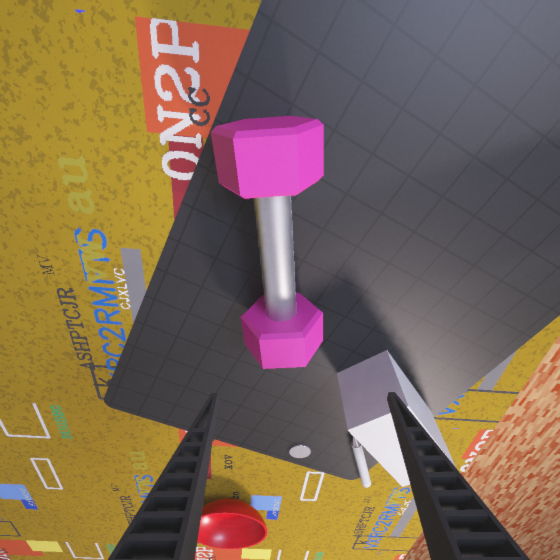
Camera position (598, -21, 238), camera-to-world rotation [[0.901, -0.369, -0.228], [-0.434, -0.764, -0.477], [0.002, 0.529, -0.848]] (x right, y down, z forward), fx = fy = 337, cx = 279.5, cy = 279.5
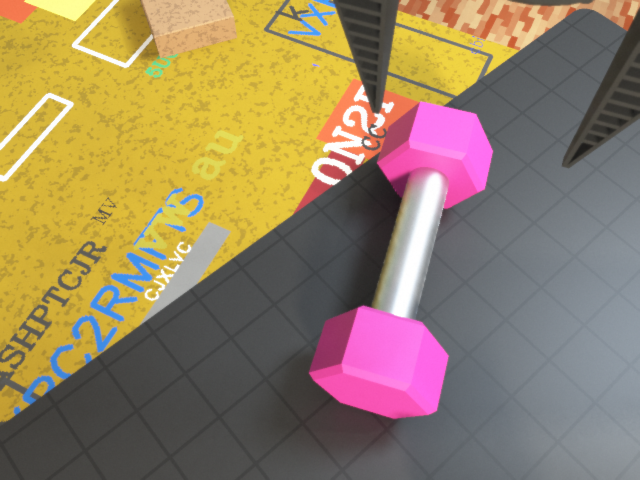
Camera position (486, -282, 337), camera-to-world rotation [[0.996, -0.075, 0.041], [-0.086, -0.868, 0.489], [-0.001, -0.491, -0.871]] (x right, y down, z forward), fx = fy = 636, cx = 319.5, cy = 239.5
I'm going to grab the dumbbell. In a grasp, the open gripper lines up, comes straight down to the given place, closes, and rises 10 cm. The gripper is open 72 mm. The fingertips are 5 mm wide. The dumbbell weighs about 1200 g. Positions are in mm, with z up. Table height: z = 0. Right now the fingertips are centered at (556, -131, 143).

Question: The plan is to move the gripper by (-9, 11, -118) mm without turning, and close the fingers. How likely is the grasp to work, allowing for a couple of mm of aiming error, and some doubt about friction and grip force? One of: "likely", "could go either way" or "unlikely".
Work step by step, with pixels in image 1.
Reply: Open fingertips: (225, 254) and (326, 254)
Their height above the table: 25 mm
Way in: clear.
The fingers overlap it by 15 mm from their tips.
Width at the pads: 24 mm
Once gripped, the pads press on it head-on.
Weight: about 1200 g
Center of mass: (276, 255), 1 mm horizontally from the middle of where it's gripped
The pads can hold that.
Answer: likely

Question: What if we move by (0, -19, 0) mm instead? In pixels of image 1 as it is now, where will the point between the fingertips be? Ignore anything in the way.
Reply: (320, 421)

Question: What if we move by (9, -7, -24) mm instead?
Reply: (323, 358)

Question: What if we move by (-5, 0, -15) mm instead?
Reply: (291, 372)

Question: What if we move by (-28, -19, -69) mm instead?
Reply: (269, 337)

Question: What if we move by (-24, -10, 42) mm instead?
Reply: (259, 529)

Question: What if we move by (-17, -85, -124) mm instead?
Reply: (315, 343)

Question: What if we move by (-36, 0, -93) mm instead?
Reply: (246, 299)

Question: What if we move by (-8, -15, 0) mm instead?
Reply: (300, 420)
